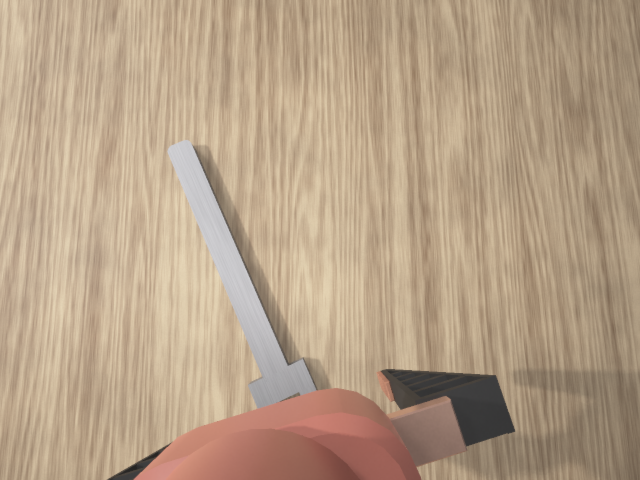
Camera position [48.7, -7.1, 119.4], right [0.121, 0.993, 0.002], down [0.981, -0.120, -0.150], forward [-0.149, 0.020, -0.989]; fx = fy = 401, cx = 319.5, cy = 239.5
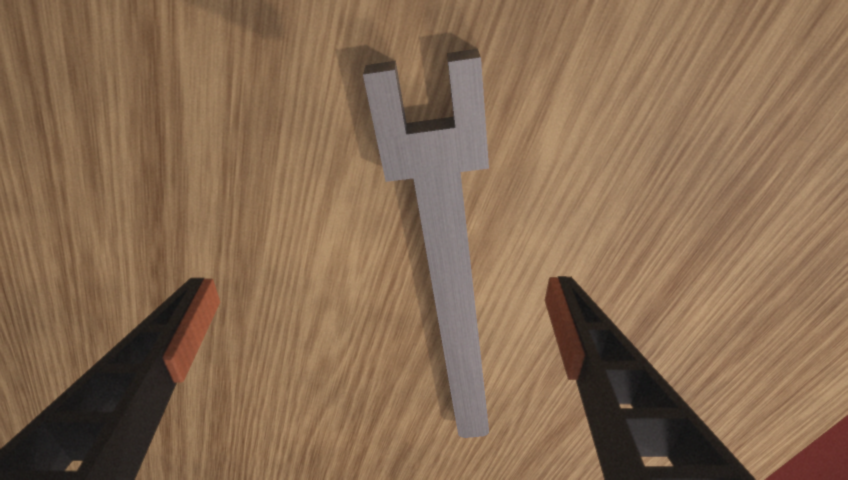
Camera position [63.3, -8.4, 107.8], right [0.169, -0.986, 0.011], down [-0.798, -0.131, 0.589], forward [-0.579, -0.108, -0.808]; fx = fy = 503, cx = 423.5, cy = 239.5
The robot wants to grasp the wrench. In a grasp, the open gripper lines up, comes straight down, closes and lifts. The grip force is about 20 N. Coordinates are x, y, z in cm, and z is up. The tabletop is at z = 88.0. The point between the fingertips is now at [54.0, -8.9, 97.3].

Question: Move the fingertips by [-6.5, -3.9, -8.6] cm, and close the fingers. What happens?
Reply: It's held firmly, and lifts cleanly.

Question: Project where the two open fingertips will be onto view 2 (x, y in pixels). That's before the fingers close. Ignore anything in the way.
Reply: [362, 281] and [544, 280]

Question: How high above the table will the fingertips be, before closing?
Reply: 0.7 cm

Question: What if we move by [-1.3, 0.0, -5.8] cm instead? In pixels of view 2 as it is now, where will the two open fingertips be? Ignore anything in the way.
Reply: [268, 214] and [504, 213]

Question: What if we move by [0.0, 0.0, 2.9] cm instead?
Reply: [176, 373] and [572, 371]
